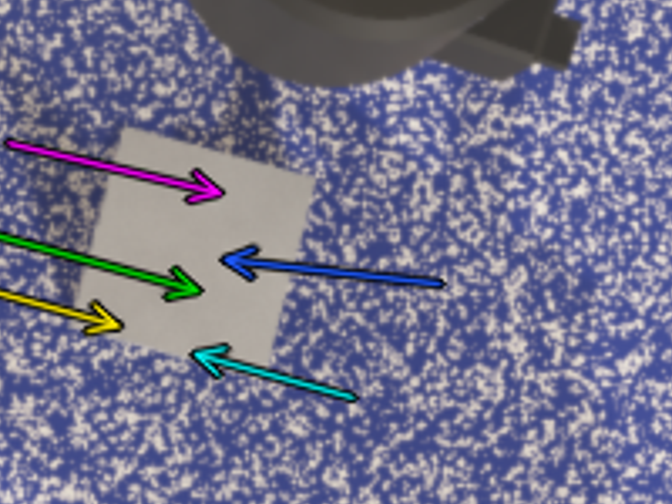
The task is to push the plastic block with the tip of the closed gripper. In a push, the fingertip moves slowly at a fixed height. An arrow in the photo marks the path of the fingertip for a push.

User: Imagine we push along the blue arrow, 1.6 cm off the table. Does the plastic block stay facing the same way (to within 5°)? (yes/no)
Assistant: yes
